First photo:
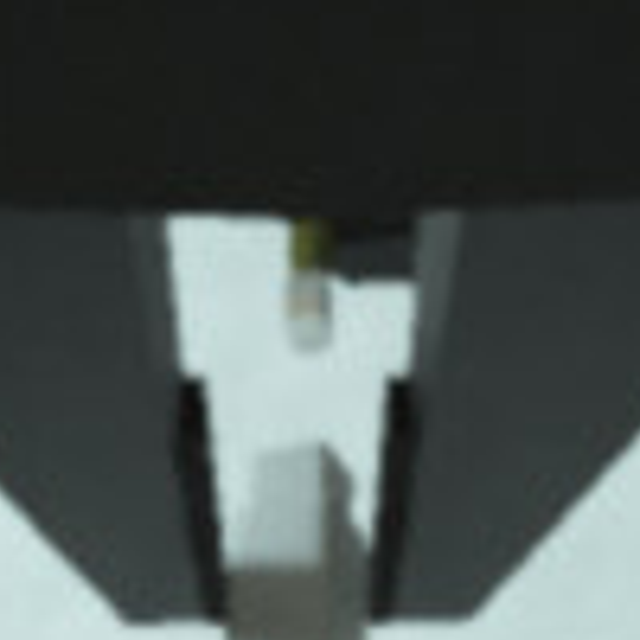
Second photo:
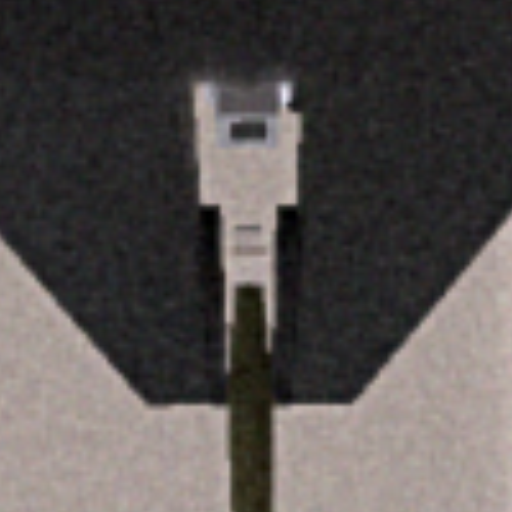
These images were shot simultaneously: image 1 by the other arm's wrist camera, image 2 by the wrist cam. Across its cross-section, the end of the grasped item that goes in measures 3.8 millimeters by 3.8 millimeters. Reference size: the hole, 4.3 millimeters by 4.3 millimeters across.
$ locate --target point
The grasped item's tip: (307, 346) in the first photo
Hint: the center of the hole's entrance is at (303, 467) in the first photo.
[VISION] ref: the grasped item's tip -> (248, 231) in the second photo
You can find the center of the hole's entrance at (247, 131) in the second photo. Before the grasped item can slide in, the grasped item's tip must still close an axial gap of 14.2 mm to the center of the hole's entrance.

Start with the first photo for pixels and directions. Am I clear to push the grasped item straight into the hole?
Yes. It's lined up and straight, so guide it straight in.
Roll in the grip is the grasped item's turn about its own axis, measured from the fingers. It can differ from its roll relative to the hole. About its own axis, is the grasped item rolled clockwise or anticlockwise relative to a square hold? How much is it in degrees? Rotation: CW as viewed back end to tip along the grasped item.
Hard to tell from this view: probably between 24° clockwise and 18° anticlockwise. A closer look or another angle would help.
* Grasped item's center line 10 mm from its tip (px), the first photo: (310, 268)
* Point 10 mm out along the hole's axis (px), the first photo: (306, 381)
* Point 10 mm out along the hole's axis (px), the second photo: (248, 201)
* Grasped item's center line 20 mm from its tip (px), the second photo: (250, 387)
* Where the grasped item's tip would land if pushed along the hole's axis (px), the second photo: (247, 131)
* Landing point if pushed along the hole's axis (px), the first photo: (303, 467)
